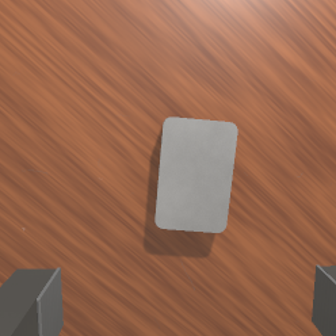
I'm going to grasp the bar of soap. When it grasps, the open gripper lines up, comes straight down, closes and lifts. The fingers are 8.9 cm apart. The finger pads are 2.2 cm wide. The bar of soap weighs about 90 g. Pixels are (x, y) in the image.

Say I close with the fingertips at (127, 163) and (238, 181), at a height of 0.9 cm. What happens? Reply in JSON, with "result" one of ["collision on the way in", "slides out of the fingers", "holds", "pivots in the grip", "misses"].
{"result": "holds"}
